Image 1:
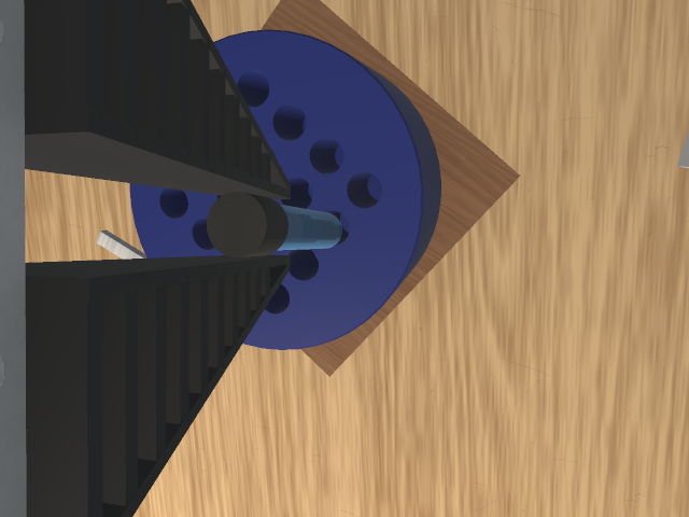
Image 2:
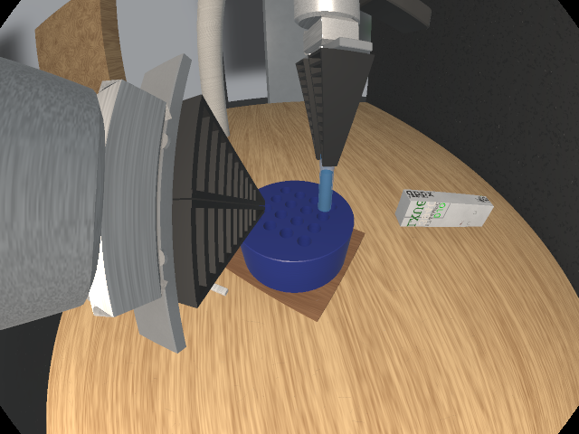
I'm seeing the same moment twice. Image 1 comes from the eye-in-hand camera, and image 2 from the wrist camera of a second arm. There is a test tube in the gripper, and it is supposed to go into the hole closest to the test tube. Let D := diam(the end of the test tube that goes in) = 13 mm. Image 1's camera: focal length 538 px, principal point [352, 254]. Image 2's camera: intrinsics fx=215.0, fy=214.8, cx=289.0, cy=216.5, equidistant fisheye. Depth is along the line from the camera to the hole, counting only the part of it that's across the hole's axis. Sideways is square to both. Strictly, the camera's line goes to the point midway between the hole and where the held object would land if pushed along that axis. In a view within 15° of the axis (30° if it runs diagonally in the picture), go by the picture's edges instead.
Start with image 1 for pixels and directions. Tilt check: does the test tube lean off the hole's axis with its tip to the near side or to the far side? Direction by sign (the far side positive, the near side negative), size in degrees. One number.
5
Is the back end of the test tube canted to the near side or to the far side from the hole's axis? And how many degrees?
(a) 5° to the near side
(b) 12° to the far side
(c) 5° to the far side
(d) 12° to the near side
a
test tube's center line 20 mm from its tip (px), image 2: [325, 190]
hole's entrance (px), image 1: [332, 228]
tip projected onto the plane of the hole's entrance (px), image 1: [334, 227]
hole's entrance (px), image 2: [323, 216]
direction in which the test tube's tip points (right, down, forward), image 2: [0.02, 0.84, 0.55]
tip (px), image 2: [324, 208]
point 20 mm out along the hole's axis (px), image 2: [324, 201]
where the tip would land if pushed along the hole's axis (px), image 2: [323, 216]
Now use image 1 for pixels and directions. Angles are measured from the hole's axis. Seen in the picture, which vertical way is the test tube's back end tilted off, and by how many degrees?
Up, 8°
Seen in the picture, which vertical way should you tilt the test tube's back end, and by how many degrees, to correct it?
Down, 8°
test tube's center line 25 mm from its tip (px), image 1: [302, 229]
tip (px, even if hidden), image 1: [325, 230]
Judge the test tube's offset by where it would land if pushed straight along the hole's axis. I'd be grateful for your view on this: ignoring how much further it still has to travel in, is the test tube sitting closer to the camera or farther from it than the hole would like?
closer
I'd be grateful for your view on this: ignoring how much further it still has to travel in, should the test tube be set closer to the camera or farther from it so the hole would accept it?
farther
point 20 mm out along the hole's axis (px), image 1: [314, 235]
